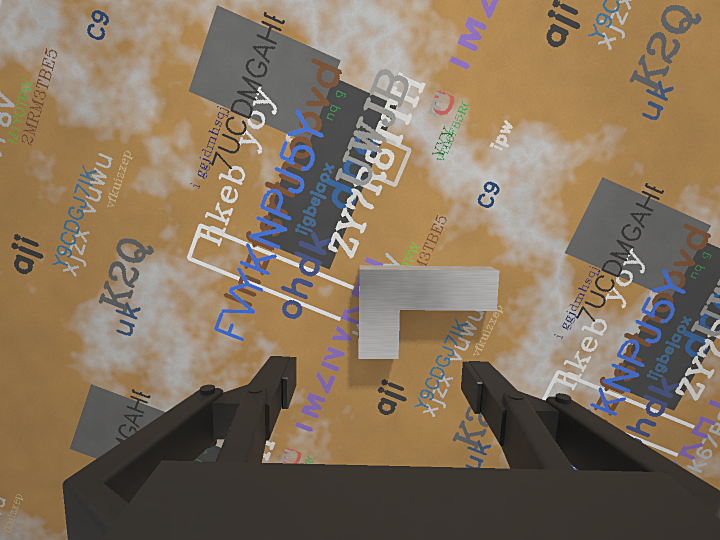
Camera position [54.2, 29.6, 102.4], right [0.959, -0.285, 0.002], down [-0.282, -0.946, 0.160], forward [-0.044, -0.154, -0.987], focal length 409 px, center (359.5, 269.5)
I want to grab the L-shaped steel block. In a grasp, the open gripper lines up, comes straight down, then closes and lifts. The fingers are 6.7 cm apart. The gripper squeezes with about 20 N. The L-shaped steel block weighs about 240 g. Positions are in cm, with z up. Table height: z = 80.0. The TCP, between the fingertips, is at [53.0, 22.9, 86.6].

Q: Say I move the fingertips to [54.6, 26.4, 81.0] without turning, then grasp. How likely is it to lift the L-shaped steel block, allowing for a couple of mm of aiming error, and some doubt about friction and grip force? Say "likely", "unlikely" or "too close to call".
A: unlikely
